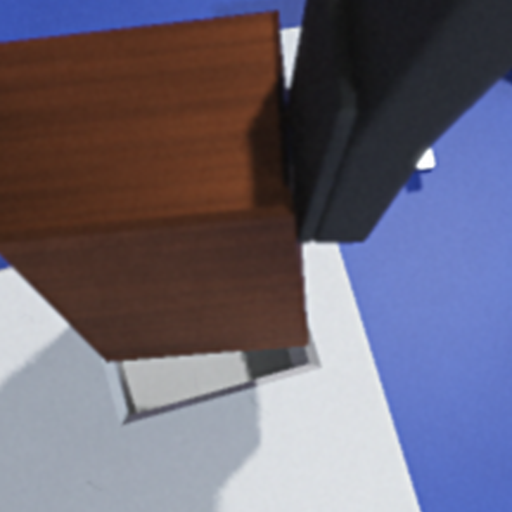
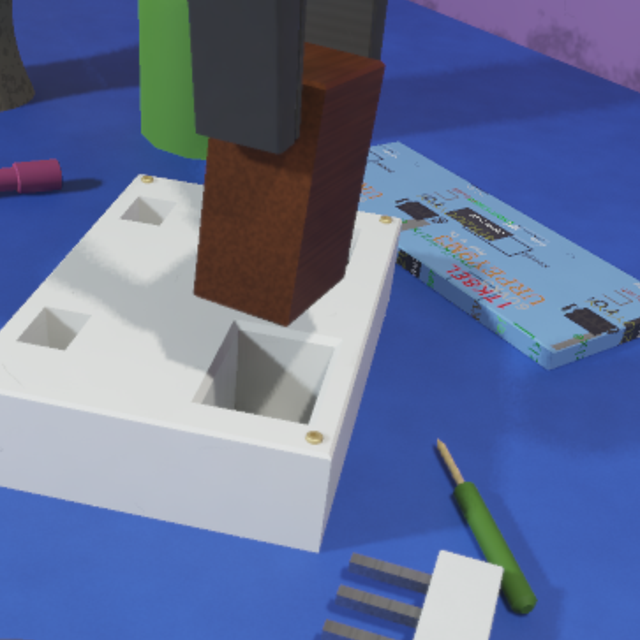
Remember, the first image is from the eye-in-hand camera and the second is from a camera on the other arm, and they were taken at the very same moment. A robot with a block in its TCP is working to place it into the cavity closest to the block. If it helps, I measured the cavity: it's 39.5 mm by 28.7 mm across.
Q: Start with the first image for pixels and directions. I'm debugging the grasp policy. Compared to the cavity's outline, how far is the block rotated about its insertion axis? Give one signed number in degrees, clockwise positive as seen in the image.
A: 12.9°
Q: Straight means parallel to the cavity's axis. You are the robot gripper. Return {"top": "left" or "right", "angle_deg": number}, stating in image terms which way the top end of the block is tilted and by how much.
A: {"top": "left", "angle_deg": 5.9}
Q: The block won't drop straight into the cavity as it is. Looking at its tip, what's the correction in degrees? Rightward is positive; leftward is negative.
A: -5.9°
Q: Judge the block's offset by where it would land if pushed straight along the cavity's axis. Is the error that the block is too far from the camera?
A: No
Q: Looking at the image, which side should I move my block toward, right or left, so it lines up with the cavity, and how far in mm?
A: Left, 1.8 mm
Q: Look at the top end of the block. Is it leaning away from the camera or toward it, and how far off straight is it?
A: Away from the camera, 2.0 degrees
